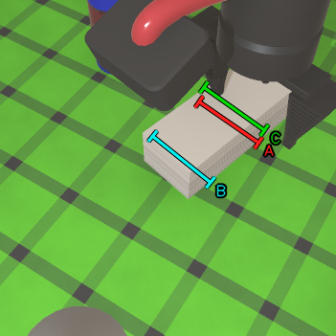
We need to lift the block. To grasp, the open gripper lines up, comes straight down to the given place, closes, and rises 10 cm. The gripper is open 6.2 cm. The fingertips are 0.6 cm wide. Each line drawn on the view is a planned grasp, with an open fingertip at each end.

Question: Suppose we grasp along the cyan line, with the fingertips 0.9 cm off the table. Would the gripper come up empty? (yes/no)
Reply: no
